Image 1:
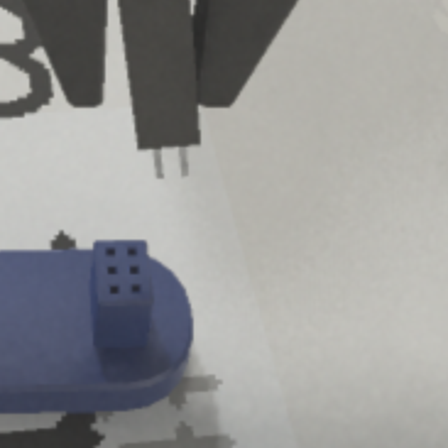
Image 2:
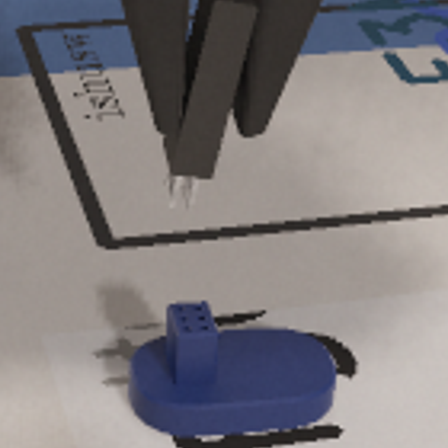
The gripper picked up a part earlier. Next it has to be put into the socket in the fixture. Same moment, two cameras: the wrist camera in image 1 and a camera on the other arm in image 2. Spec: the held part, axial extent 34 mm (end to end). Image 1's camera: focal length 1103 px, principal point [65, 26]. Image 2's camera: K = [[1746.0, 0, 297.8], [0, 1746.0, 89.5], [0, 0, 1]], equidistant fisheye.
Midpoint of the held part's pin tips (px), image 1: [170, 155]
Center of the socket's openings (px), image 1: [123, 269]
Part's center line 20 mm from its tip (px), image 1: [155, 12]
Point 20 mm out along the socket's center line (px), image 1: [138, 158]
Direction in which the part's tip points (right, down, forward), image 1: [0.13, 0.72, 0.68]
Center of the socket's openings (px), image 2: [192, 317]
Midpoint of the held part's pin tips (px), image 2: [177, 198]
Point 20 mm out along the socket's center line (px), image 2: [199, 204]
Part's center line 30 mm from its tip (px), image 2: [225, 12]
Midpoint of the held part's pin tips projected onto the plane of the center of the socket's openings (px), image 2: [171, 317]
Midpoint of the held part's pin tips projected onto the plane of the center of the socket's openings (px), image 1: [150, 272]

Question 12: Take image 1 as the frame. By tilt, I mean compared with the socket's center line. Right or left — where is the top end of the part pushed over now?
It is pushed over to the left.

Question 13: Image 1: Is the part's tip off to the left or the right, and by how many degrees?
The right, 10°

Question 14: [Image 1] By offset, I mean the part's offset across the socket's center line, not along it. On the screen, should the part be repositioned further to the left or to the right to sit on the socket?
It should be repositioned further to the left.

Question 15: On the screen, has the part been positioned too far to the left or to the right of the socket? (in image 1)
It has been positioned too far to the right.

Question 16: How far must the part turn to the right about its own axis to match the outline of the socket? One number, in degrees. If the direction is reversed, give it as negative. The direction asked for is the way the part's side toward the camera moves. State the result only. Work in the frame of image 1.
2

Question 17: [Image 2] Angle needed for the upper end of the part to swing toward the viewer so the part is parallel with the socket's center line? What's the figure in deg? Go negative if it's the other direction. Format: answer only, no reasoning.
1

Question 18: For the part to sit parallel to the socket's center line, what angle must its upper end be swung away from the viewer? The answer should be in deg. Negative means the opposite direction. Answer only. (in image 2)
-1

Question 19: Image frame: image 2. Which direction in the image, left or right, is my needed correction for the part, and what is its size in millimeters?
Right, 3.2 mm
